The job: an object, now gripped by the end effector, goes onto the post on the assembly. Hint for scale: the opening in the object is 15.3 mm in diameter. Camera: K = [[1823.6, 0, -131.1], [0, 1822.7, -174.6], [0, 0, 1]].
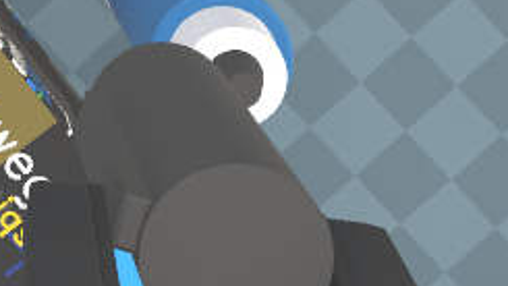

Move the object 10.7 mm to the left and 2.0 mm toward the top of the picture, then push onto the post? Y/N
No. That move goes the wrong way. Move the object 10.7 mm to the right and 2.0 mm toward the top of the picture. Then guide it straight on.
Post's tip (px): (243, 90)
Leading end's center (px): (160, 113)
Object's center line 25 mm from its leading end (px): (190, 172)
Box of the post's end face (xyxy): [225, 73, 261, 108]
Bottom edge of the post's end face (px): (243, 108)
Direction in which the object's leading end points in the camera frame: [0.03, -0.09, 1.00]
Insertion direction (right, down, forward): [0.03, -0.09, 1.00]
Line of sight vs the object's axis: 16°
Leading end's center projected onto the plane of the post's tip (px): (156, 106)
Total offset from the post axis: 10.8 mm
